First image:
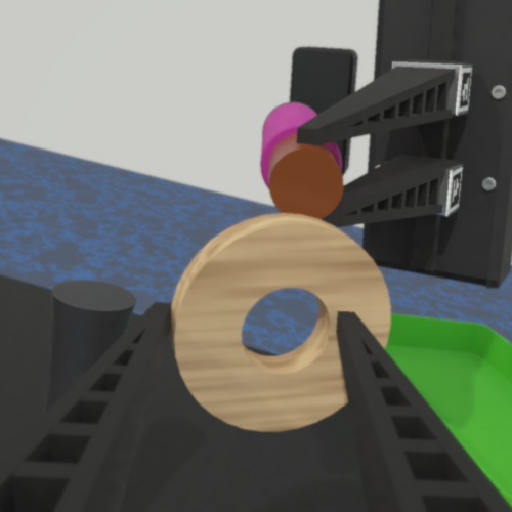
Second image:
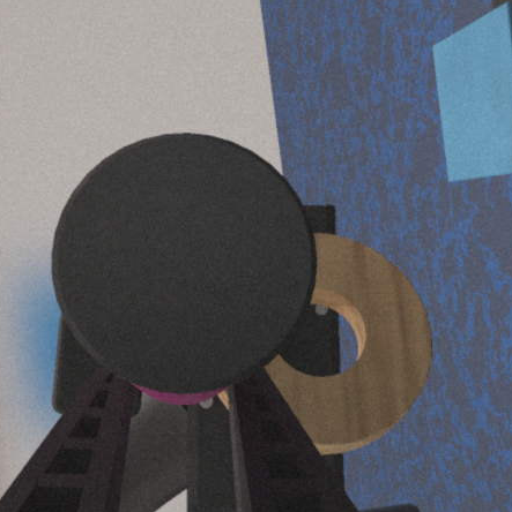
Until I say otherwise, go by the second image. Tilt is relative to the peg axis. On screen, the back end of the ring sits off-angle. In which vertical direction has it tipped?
Down
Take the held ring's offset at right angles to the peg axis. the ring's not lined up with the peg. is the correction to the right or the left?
to the left
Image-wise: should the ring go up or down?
Down
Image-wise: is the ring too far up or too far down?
Too far up
